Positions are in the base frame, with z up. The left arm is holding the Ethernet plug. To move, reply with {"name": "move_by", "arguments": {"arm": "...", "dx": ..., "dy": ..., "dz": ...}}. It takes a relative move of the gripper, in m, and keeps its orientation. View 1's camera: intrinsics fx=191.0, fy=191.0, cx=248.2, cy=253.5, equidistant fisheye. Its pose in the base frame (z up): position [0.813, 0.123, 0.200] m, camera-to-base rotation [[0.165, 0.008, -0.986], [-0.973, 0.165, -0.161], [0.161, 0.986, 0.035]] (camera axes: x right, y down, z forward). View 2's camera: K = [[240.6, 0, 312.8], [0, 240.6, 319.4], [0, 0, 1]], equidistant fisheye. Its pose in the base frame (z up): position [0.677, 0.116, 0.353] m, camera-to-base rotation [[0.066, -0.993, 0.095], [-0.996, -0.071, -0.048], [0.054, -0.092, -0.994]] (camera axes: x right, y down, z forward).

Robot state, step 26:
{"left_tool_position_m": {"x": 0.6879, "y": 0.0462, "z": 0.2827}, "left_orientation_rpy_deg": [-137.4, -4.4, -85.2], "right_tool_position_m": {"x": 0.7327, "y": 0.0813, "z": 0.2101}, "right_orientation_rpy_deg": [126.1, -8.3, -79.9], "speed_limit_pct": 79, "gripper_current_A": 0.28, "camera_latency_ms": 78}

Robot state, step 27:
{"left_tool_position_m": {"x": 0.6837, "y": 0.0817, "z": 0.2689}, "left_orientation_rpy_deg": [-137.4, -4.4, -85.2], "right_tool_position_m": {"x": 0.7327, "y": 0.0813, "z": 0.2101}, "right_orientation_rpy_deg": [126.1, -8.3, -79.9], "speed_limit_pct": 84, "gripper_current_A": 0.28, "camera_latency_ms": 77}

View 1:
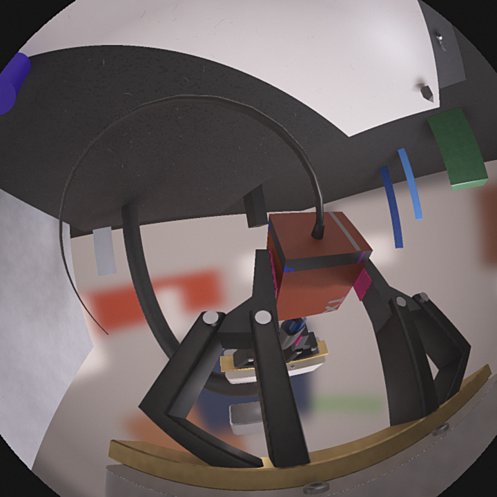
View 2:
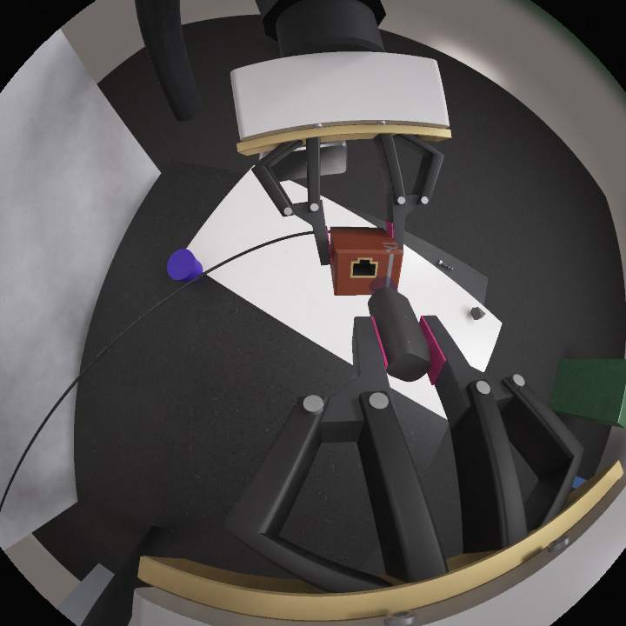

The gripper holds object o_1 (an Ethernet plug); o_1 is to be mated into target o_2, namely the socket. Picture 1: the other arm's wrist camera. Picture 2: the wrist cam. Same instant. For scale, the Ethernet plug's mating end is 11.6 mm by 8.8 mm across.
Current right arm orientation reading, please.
[126.1, -8.3, -79.9]

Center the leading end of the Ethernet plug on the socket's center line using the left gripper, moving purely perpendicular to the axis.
{"name": "move_by", "arguments": {"arm": "left", "dx": -0.0006, "dy": 0.0055, "dz": -0.0005}}
